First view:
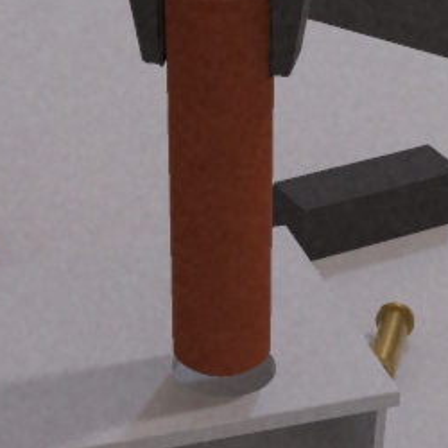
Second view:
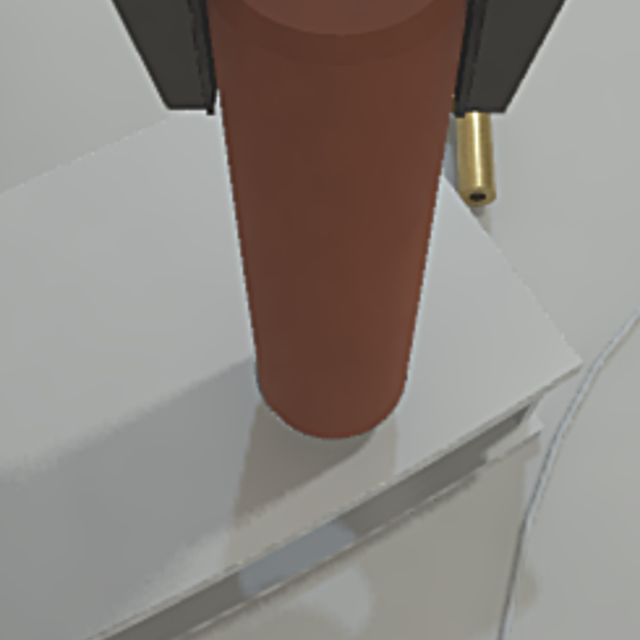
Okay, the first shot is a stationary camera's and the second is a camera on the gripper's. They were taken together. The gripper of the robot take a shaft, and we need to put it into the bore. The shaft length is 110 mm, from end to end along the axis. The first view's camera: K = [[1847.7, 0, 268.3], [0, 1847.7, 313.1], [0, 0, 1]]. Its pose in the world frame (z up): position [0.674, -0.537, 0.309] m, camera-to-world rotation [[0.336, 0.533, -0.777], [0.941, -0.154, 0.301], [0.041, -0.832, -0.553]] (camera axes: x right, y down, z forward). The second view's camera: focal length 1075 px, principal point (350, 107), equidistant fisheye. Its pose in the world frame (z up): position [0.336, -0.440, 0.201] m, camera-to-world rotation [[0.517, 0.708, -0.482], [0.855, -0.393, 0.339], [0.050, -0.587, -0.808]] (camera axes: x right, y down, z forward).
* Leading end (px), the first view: (221, 352)
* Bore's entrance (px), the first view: (224, 366)
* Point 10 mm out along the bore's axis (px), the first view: (225, 337)
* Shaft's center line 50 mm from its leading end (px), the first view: (221, 196)
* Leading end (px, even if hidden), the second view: (332, 373)
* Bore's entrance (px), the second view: (331, 367)
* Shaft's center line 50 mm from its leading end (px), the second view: (334, 243)
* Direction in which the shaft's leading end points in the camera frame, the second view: [-0.02, 0.59, 0.81]
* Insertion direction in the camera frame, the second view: [-0.05, 0.59, 0.81]
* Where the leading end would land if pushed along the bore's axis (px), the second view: (331, 387)
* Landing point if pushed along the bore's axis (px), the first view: (220, 374)
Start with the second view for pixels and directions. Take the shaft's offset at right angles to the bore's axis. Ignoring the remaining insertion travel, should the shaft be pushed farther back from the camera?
Yes.
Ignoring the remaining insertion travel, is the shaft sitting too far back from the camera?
No.
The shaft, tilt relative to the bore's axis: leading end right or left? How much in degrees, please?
Right, 2 deg
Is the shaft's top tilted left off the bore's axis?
Yes
